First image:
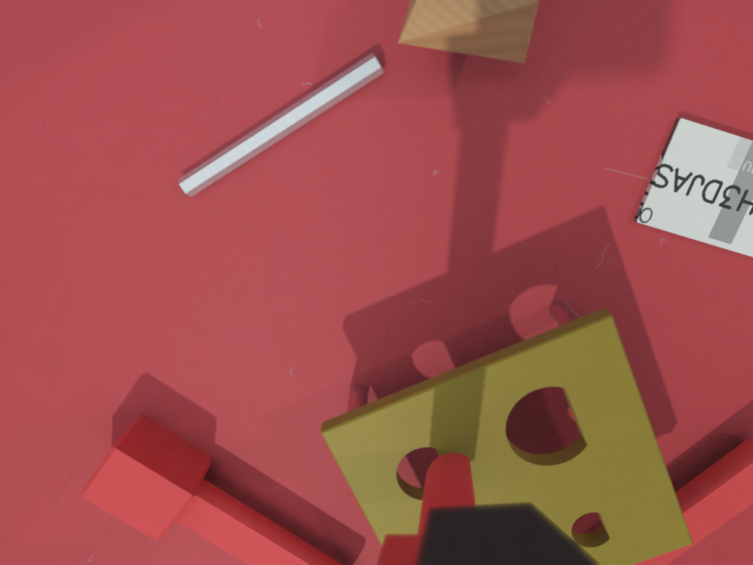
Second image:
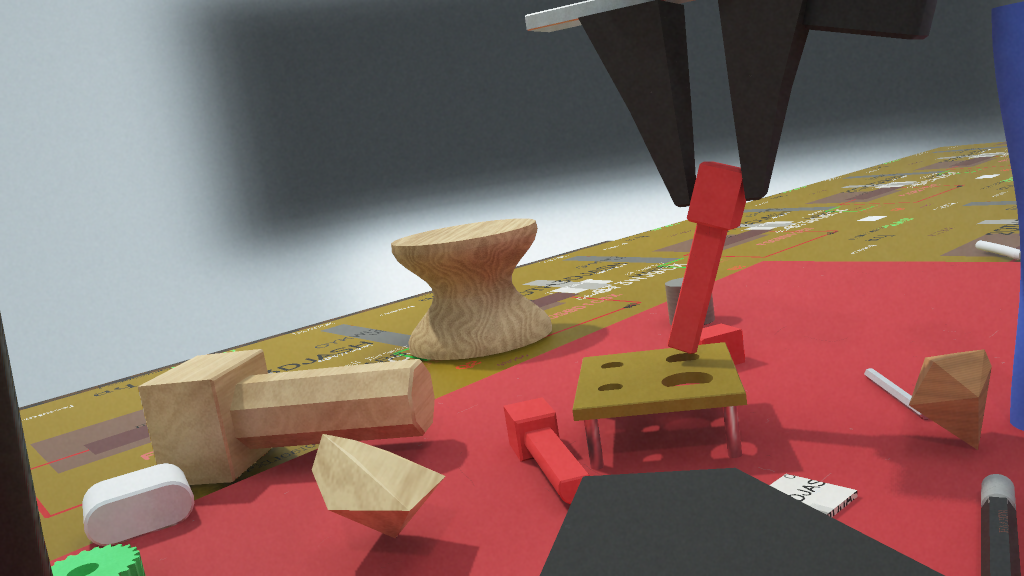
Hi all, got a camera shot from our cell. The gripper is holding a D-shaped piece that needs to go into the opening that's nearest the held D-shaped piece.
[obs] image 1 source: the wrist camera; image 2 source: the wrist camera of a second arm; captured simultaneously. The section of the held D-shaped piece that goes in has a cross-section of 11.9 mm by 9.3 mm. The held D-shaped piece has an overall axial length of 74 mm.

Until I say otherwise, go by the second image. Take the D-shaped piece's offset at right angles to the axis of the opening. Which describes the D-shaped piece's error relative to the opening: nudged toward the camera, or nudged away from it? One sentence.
It's nudged toward the camera.
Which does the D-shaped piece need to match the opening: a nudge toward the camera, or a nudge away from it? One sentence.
It needs a nudge away from the camera.
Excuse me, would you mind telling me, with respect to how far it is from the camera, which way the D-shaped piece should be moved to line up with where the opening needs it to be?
Farther from the camera
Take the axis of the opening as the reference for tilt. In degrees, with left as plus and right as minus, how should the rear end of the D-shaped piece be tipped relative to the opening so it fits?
+20°
